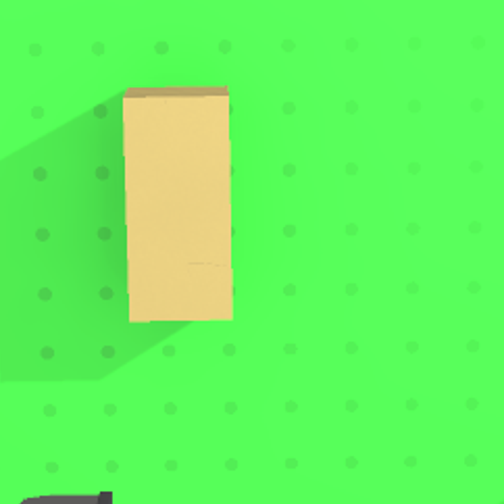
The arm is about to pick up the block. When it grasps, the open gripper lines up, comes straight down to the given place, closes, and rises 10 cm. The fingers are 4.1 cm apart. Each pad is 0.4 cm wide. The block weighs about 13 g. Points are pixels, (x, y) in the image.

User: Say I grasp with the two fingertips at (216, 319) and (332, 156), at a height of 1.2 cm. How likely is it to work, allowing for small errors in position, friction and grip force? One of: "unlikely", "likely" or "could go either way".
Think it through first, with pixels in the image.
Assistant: Way in: clear.
The fingers overlap it by 0.4 cm from their tips.
They meet a corner or a slope.
That's too steep for friction to hold.
Answer: unlikely
